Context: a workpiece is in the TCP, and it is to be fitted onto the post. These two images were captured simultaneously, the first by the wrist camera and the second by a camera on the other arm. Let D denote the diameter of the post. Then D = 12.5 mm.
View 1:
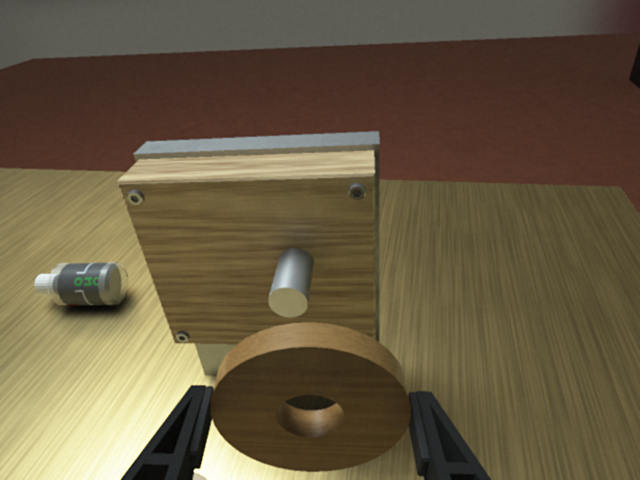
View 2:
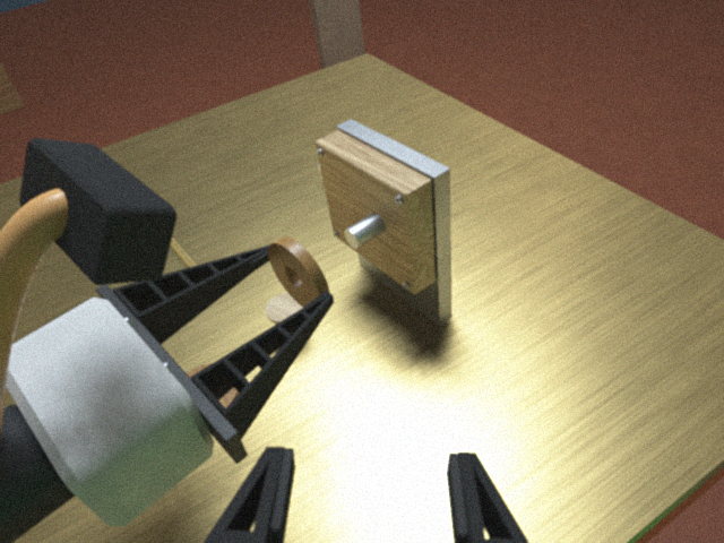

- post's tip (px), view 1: (287, 302)
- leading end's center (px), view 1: (310, 390)
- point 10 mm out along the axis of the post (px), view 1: (283, 325)
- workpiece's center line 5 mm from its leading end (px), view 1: (310, 409)
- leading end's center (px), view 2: (303, 271)
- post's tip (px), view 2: (351, 239)
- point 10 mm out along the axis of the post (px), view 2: (337, 247)
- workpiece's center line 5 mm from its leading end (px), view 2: (296, 276)
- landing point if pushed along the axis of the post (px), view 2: (362, 235)
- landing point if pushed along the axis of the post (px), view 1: (324, 278)
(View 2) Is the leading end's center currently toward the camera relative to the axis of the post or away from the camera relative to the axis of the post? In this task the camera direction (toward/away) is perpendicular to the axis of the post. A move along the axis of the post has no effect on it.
toward
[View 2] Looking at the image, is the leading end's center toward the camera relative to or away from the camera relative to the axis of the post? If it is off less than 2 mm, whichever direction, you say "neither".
toward
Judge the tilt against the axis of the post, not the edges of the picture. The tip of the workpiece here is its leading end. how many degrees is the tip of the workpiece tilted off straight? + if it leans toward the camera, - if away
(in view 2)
-4°
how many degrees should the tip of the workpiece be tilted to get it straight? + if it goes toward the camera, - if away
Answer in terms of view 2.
+4°
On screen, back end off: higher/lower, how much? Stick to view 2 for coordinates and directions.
Lower, 3°
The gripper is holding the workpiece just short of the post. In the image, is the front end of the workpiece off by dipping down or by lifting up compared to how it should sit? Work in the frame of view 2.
up
